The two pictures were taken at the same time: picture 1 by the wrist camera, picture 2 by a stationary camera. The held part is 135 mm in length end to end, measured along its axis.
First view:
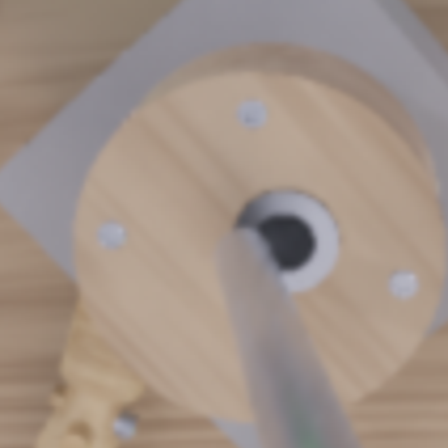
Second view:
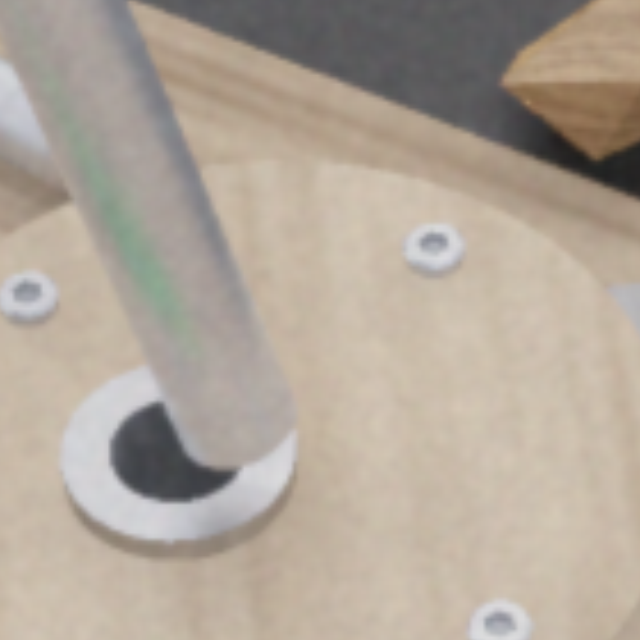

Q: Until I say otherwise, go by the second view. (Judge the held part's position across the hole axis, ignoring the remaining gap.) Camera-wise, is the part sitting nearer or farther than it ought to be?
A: nearer
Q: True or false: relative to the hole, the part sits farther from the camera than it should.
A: False
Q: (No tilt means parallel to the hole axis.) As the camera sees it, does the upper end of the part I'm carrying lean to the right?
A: No
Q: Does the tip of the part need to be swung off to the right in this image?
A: No.
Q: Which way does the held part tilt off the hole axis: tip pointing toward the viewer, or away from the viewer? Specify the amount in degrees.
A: 1° toward
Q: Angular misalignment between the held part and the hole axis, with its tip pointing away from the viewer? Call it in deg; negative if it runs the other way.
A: -1
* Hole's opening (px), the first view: [284, 243]
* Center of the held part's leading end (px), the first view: [241, 256]
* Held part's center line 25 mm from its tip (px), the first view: [253, 290]
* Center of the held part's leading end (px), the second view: [238, 421]
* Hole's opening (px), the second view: [178, 449]
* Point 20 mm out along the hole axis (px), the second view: [161, 294]
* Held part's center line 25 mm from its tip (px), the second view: [154, 226]
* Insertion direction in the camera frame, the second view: [0.07, 0.64, 0.77]
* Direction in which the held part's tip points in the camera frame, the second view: [0.28, 0.62, 0.73]
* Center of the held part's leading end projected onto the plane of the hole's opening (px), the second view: [245, 486]
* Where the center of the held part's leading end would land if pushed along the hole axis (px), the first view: [246, 240]
